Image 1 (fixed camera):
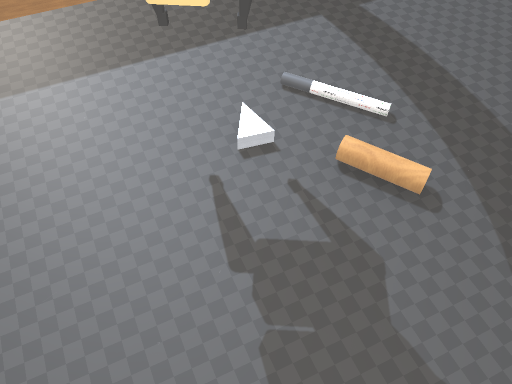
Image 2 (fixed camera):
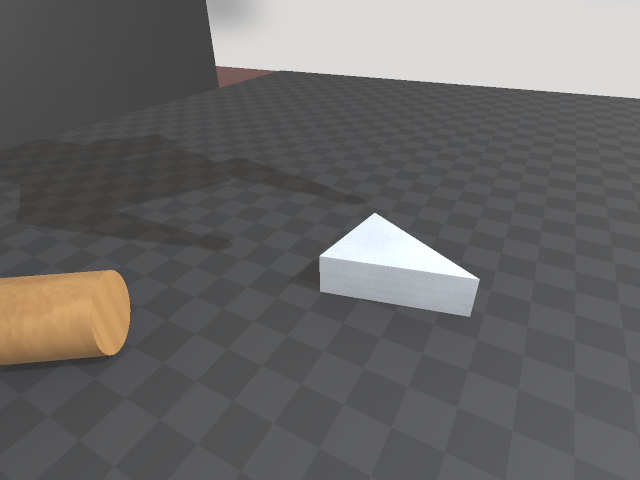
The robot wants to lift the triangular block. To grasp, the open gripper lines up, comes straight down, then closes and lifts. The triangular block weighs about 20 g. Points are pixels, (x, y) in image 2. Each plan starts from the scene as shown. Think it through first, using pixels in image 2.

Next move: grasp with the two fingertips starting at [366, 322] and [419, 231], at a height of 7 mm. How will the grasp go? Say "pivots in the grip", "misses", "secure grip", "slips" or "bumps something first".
Way in: clear.
The fingers overlap it by 11 mm from their tips.
Width at the pads: 27 mm
Once gripped, the pads press on it about 20° from head-on.
Weight: about 20 g
Center of mass: [386, 264], 5 mm horizontally from the middle of where it's gripped
The pads can hold that.
Answer: secure grip

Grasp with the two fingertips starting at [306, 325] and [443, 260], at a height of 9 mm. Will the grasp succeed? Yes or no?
Way in: clear.
The fingers overlap it by 10 mm from their tips.
Width at the pads: 21 mm
Once gripped, the pads press on it about 20° from head-on.
Weight: about 20 g
Center of mass: [386, 264], 11 mm horizontally from the middle of where it's gripped
The pads can hold that.
Answer: Yes

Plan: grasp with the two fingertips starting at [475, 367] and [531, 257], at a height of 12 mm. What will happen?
Way in: clear.
Between the pads: nothing. They close 9 mm to the side of it.
Answer: The fingers miss it, and close on air.

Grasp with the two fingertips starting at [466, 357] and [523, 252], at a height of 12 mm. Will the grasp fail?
Way in: clear.
Between the pads: nothing. They close 5 mm to the side of it.
Answer: Yes
